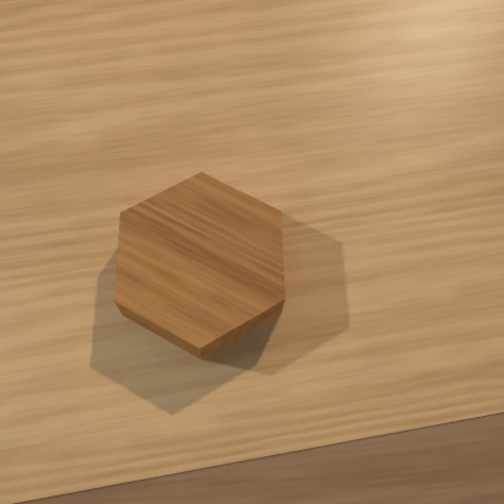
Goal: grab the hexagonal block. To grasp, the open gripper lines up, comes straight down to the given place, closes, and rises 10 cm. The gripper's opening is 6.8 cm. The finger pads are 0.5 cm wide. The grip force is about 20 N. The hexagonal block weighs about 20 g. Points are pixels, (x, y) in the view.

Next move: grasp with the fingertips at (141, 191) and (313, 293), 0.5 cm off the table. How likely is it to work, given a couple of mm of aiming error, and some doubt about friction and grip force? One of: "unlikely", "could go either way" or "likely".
could go either way
